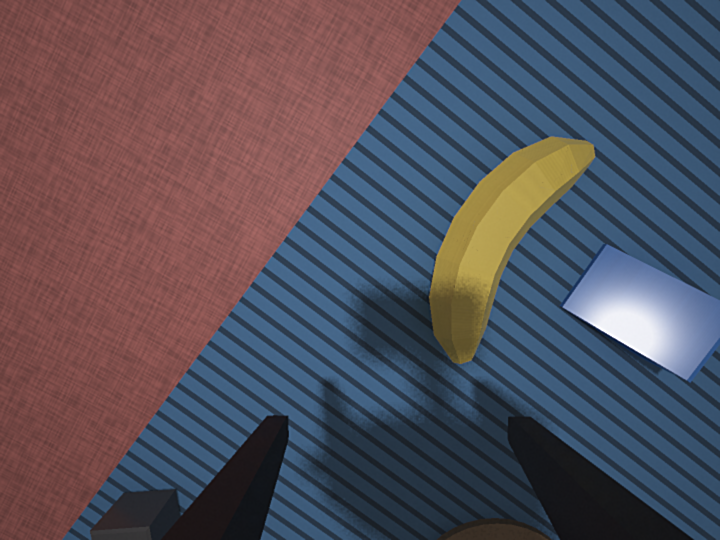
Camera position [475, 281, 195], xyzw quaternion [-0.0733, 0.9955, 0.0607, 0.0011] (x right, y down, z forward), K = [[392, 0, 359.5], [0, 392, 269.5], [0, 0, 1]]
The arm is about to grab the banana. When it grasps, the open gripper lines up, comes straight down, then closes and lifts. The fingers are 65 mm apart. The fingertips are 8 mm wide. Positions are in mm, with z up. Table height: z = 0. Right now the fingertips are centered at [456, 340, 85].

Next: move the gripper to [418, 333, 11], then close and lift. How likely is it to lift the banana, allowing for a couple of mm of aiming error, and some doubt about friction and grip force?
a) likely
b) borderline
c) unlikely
c

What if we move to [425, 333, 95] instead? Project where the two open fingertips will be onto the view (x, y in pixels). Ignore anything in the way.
[399, 440] and [641, 441]

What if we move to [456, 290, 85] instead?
[310, 262] and [541, 262]

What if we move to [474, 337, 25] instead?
[275, 346] and [420, 346]

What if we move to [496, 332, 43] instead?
[212, 340] and [374, 340]

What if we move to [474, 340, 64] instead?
[251, 388] and [437, 388]

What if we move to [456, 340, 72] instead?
[295, 406] and [493, 407]

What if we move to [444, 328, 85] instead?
[336, 395] and [558, 396]

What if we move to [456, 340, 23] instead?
[314, 357] and [458, 358]
